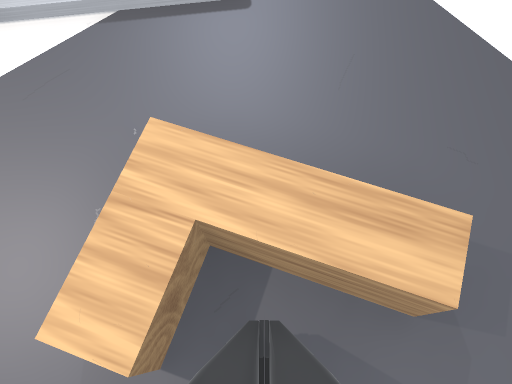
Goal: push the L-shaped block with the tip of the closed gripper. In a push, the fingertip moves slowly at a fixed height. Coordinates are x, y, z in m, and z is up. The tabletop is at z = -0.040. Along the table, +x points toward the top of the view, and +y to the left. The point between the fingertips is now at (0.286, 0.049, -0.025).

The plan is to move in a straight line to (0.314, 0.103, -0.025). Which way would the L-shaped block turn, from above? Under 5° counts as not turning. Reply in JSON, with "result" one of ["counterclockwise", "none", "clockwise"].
{"result": "clockwise"}

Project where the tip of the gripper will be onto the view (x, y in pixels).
(112, 253)

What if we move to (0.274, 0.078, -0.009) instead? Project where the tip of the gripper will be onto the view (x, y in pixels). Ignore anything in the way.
(161, 381)

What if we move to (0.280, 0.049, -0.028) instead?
(264, 357)

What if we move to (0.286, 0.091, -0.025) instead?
(138, 336)

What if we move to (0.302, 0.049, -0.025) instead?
(263, 289)
